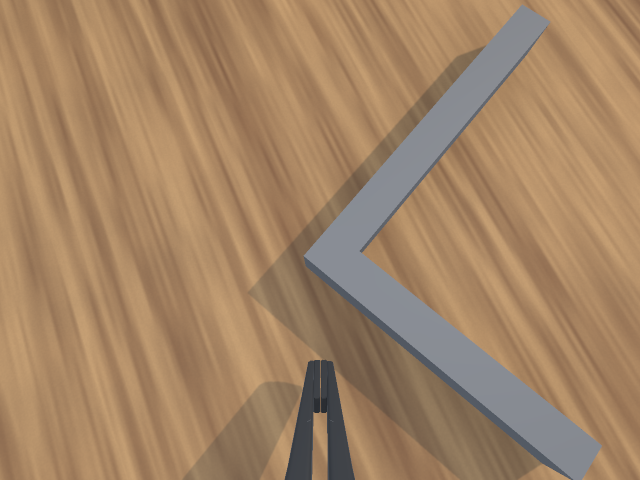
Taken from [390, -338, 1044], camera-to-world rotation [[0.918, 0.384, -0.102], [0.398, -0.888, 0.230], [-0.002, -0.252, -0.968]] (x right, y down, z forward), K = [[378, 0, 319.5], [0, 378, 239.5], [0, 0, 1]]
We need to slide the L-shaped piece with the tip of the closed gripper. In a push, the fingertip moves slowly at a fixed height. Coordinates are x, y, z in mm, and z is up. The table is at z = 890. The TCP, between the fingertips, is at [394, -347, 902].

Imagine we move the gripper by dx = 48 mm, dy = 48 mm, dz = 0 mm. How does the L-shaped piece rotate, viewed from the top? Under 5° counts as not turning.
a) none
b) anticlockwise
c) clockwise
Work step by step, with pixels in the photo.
The push goes from [320, 367] to [489, 297].
In the photo, it goes mostly right.
The center of mass is at [438, 221].
The push's line passes below the center of mass.
Pushing right, below the center of mass, turns it counterclockwise.
Answer: b
